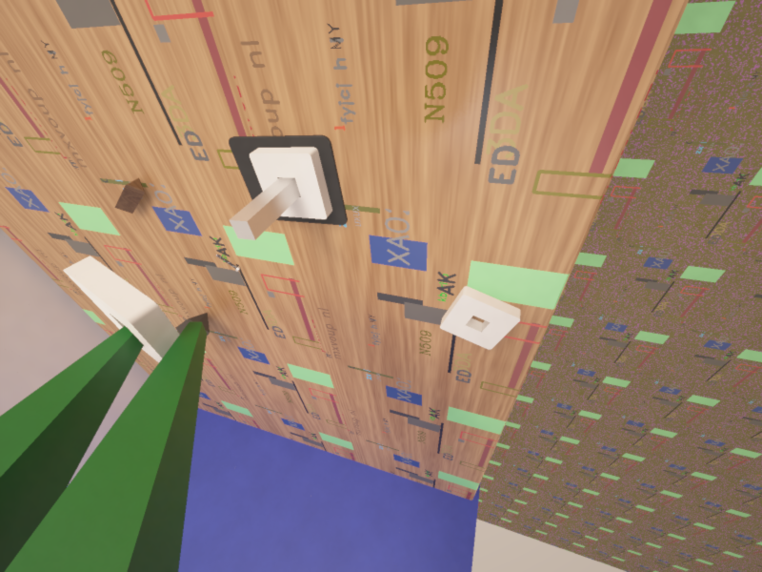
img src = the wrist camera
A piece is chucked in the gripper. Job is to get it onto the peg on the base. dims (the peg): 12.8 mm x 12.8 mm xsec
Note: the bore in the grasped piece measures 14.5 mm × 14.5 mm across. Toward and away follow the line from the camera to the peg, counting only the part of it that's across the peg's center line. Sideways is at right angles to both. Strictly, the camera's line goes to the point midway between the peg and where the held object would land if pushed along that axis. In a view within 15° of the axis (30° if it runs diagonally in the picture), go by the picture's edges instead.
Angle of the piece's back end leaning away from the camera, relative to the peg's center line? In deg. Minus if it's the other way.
12.0
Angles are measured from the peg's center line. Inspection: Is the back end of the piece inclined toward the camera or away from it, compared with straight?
The back end is inclined 12.0° away from the camera.
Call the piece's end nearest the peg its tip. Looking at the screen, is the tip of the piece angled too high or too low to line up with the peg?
Too low
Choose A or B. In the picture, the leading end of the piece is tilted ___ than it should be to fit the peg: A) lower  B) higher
A
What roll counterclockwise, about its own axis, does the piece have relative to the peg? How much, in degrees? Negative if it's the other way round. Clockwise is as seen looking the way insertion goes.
-9.5
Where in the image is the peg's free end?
(242, 230)
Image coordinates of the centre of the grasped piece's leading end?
(150, 314)
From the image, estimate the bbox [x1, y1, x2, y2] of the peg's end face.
[229, 220, 255, 240]
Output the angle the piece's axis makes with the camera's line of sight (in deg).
83.0°
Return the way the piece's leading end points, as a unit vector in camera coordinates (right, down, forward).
[0.54, -0.61, 0.58]
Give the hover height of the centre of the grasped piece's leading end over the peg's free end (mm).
68 mm
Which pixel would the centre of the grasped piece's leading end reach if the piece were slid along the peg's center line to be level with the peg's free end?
(242, 230)
